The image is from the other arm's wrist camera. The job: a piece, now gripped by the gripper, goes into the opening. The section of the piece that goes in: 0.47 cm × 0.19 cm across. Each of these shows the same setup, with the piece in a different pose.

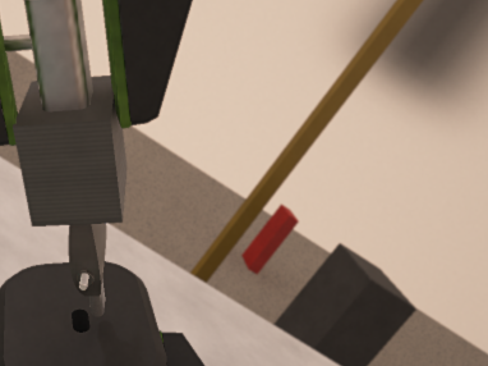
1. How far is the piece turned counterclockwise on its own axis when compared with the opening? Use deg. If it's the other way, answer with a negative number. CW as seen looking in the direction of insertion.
-11
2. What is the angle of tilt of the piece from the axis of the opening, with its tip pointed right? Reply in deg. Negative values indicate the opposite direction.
7
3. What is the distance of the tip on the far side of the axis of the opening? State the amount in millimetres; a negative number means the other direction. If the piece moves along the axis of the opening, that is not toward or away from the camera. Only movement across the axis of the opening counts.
0
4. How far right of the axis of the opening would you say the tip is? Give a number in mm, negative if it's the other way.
3
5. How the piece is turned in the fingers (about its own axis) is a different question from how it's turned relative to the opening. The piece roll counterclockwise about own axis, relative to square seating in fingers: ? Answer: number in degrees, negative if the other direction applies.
-11
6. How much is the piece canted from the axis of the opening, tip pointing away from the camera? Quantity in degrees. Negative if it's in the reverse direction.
3
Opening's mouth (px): [80, 320]
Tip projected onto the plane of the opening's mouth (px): [98, 319]
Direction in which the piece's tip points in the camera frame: [0.12, 0.89, 0.44]
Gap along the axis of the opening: 2 mm

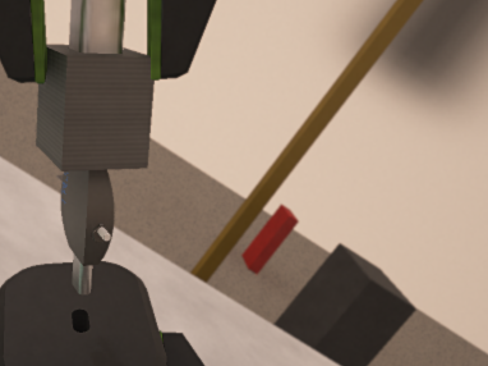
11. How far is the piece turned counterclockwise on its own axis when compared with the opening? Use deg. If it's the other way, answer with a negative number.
12
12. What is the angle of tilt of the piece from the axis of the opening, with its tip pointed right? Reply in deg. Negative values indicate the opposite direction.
-4
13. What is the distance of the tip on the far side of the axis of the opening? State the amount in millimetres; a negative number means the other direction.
-2
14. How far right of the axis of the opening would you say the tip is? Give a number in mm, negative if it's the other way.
0
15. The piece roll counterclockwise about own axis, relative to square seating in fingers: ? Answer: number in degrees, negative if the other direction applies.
18
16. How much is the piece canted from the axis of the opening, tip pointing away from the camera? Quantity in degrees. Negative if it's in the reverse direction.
-11
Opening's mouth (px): [80, 320]
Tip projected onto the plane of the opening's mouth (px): [81, 328]
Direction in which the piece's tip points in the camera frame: [-0.06, 0.98, 0.21]
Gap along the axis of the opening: 7 mm

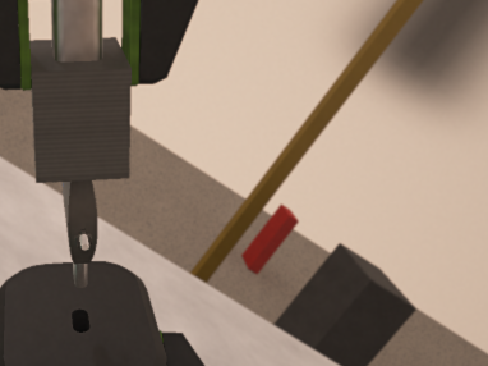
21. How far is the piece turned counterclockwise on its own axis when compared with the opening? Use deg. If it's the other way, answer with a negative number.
0
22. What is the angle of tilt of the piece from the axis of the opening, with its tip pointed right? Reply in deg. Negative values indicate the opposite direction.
0
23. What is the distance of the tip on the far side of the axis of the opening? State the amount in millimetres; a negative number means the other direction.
0
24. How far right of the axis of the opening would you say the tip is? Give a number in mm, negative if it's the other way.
0
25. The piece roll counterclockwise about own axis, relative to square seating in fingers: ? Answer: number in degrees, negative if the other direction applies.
0
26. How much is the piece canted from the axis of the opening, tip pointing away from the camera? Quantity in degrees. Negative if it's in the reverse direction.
0
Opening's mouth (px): [80, 320]
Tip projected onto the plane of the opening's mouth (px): [80, 320]
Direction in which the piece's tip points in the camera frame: [0.01, 0.92, 0.39]
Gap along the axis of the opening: 8 mm

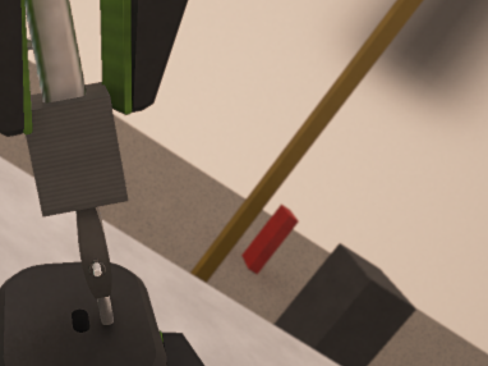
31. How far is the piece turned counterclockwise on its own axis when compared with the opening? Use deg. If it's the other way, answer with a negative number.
-2
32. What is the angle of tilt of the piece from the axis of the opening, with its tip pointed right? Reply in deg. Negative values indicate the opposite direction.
10
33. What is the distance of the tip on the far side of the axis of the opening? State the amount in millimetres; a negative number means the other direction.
0
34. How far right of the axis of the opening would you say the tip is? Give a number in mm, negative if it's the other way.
4
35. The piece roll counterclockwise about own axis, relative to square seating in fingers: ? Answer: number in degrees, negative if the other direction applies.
-25
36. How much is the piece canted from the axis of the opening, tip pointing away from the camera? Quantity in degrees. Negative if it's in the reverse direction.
-11
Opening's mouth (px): [80, 320]
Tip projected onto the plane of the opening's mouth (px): [107, 321]
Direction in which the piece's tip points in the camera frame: [0.18, 0.96, 0.20]
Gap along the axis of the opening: 1 mm
